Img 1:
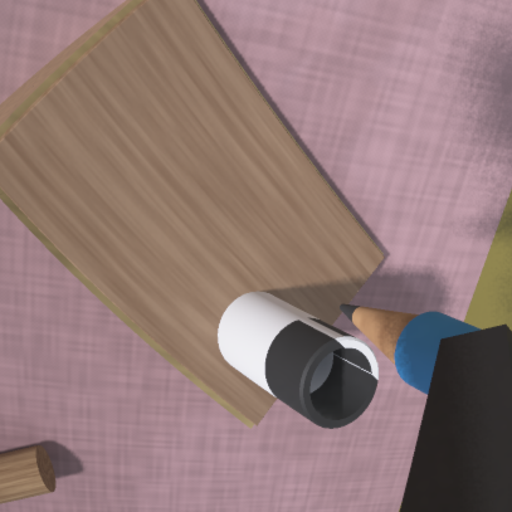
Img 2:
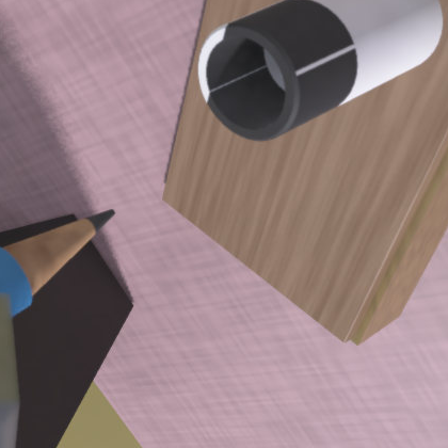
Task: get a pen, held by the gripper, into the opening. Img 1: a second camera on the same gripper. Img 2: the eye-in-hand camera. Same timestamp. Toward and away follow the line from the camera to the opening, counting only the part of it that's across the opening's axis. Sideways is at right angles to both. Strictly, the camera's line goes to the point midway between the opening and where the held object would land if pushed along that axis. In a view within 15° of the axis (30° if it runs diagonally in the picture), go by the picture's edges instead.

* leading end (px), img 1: (342,307)
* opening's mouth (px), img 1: (342,384)
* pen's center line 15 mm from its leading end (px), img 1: (413,342)
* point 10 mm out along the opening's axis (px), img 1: (383,407)
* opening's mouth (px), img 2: (243,83)
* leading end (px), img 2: (112,211)
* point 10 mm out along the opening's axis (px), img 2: (183,111)
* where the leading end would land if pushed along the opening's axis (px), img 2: (182,176)
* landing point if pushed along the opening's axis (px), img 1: (289,282)
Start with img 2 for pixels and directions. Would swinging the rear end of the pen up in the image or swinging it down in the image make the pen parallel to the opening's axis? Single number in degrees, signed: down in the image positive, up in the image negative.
-4.5
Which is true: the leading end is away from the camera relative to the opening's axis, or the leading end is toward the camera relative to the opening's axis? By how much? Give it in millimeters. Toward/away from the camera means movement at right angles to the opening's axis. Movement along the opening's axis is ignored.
away, 17.9 mm
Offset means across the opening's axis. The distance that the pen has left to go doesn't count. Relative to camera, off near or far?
Far
